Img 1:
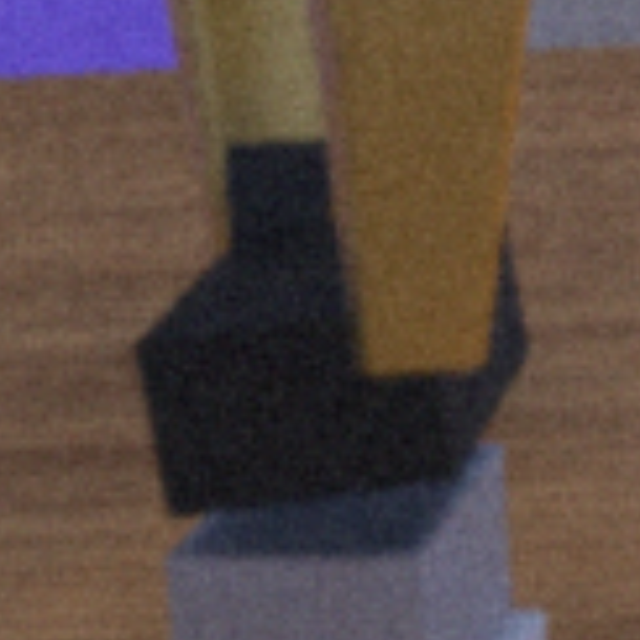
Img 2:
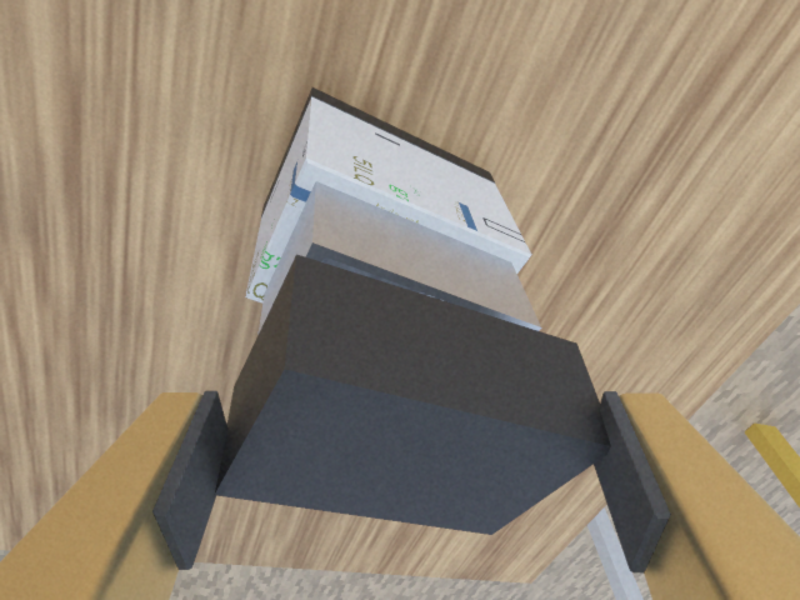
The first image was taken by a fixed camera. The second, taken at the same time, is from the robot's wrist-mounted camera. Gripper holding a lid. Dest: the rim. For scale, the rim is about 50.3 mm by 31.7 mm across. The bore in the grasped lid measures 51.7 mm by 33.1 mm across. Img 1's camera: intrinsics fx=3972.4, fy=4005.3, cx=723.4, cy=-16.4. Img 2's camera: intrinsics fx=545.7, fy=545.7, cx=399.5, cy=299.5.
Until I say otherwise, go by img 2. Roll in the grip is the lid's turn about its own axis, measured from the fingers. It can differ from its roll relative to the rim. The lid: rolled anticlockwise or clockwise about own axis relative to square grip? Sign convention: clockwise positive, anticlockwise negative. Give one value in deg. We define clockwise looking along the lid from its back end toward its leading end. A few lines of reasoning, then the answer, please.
Across its leading end, its midline runs from (261, 326) to (520, 394)
Square in the fingers, that would run from (258, 372) to (545, 355)
So it's rolled about 27° clockwise
Answer: 27

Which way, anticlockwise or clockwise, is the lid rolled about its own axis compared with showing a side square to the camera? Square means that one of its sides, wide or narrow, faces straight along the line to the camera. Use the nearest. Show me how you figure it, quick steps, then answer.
Across its leading end, its midline runs from (261, 326) to (520, 394)
Square to the camera, that would run from (259, 376) to (546, 351)
So it's rolled about 30° clockwise
Answer: clockwise

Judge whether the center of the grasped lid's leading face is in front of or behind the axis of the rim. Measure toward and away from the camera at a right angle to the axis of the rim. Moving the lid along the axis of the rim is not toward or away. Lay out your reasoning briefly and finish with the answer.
Img 2: leading end at (403, 363), rim at (398, 345)
Img 1: leading end at (358, 434), rim at (341, 498)
Let g be the gap along the axis, d the offset away from img 2's camera, and s the offset to the right in img 2
s ≈ 0.5 mm
In img 2 it looks 3.5 mm out along the axis: 0.68 g + 0.73 d = 3.5
In img 1 it looks 7.9 mm out along the axis: 0.96 g - 0.09 d - 0.26 s = 7.9
Solving: g = 8.1 mm, d = -2.8 mm
Answer: in front

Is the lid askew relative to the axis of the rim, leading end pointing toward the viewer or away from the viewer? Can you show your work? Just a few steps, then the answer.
Leading end at (403, 363)
20 mm back along its center line: (411, 460)
If it were straight, that would be at (415, 451)
The difference has a component of 8.9 px away from the viewer
At about 3.72 px/mm, that's 8.9 / 3.72 = 2.4 mm
Its back end leans asin(2.4 / 20) = 7° that way, so its leading end points toward the viewer
Answer: toward

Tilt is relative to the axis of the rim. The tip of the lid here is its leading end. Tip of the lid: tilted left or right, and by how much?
Right by 2°

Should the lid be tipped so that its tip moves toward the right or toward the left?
Its tip should move toward the left.

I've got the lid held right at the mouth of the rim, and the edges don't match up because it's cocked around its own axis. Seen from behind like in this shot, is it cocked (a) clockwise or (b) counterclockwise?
b

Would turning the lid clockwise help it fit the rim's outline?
Yes.

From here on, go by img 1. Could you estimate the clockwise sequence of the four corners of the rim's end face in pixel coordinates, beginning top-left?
(271, 446), (502, 443), (418, 556), (165, 557)

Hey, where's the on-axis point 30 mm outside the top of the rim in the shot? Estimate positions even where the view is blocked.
(325, 267)

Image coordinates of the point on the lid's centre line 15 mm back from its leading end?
(336, 320)

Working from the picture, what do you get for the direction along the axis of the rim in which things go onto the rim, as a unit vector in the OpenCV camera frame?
[0.05, 0.99, 0.15]

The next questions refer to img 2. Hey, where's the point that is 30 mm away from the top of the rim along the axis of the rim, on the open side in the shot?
(415, 472)

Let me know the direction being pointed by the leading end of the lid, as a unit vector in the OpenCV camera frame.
[-0.07, -0.71, 0.70]

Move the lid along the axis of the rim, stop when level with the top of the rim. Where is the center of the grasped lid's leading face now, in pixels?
(399, 335)

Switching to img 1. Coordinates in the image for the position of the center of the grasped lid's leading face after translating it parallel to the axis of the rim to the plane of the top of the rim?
(362, 495)

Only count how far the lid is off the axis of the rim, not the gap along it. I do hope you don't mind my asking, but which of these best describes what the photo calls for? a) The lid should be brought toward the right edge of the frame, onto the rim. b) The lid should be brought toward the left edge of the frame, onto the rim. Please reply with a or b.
b

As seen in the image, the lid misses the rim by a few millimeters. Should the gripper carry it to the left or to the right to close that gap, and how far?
To the left, 2.8 mm
